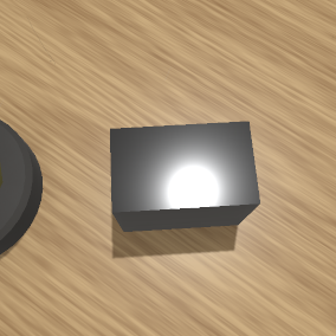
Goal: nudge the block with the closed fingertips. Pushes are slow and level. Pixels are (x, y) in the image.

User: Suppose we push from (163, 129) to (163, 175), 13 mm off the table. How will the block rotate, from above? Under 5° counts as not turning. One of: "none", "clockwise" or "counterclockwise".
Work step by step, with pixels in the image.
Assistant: In the image, it goes mostly down.
The center of mass is at (180, 181). Projected to the push's height, it's at (179, 188).
The push's line passes left of the center of mass.
Pushing down, left of the center of mass, turns it counterclockwise.
Answer: counterclockwise
